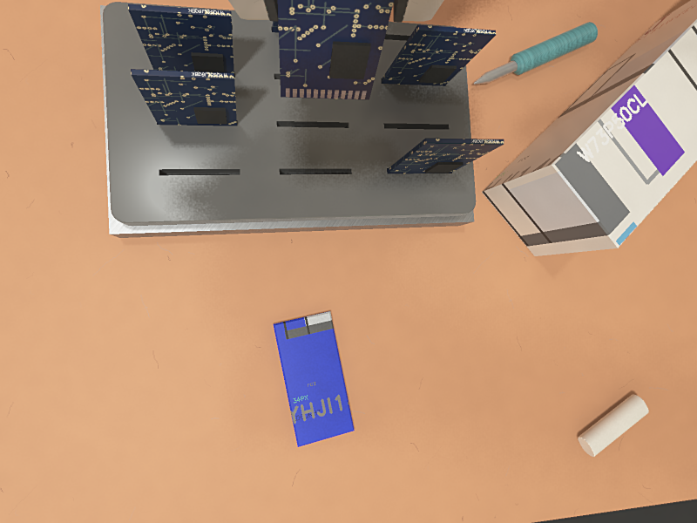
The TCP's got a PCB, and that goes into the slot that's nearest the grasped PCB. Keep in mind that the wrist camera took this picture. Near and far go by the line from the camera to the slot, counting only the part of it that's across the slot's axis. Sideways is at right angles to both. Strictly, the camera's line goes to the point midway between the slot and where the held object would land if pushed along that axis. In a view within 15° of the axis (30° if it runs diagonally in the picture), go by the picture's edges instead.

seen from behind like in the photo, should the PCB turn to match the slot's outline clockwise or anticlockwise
anticlockwise
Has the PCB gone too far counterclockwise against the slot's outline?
No
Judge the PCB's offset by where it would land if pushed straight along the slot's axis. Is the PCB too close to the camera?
Yes.
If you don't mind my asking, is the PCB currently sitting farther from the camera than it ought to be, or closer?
closer
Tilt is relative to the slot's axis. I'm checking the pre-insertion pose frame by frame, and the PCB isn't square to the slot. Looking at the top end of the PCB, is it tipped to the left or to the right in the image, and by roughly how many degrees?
To the left, about 11°
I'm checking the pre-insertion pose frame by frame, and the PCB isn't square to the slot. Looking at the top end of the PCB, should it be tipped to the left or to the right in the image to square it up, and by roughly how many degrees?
To the right, about 11°
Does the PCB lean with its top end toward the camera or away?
away
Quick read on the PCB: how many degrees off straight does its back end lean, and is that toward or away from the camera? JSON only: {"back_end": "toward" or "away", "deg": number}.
{"back_end": "away", "deg": 12}
